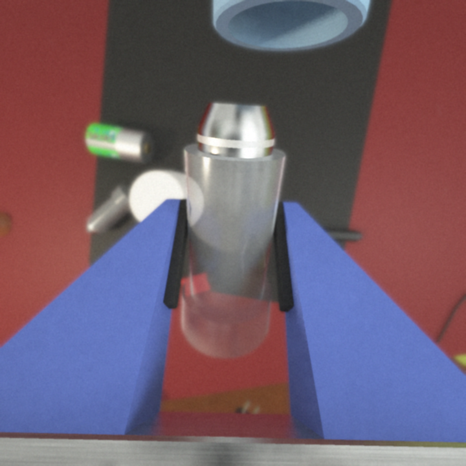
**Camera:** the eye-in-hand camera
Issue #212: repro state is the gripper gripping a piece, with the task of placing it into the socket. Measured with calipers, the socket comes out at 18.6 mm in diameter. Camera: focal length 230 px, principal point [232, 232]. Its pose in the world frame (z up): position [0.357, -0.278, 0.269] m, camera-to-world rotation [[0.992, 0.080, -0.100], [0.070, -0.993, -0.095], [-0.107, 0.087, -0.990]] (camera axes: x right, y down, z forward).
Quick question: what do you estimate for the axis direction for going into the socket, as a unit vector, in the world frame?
[0.00, 0.95, 0.33]

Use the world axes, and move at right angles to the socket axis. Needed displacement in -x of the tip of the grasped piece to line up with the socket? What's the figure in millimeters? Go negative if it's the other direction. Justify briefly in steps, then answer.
Move right ≈ 7.8 mm, along [1.00, 0.01, -0.04]
Move away from the camera ≈ -8.6 mm, along [-0.04, 0.33, -0.94]
x: 7.8 × 1.0 + -8.6 × -0.04 = 8.1 mm
Answer: -8.1

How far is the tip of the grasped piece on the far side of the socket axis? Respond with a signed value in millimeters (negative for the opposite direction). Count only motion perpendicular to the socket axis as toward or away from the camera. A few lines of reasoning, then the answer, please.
Leading end at [237, 104], socket at [285, 29]
Gap along the axis ≈ 10.0 mm
Pushed straight in, it lands at [239, 46]
Its miss has a component of 17.1 px away from the camera
Scale that way ≈ 1.99 px/mm
Offset = 17.1 / 1.99 = 8.6 mm
Answer: 8.6

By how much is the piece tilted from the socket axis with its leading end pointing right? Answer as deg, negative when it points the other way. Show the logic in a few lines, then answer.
Leading end at [237, 104]
50 mm back along its center line: [227, 281]
If it were straight, that would be at [231, 291]
The difference has a component of 5.0 px left
At about 3.18 px/mm, that's 5.0 / 3.18 = 1.6 mm
Its back end leans asin(1.6 / 50) = 2° that way, so its leading end points right
Answer: 2

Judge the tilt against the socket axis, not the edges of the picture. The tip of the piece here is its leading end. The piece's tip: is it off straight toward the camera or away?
Toward, by 5°.

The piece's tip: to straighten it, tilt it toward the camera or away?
Away, by 5°.

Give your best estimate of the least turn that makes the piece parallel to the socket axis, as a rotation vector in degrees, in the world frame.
[-5, -1, 2]
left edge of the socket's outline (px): [228, 29]
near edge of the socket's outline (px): [294, 0]
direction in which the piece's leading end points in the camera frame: [0.06, -0.87, -0.49]
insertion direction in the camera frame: [0.03, -0.91, -0.41]
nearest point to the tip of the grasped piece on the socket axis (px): [278, 101]
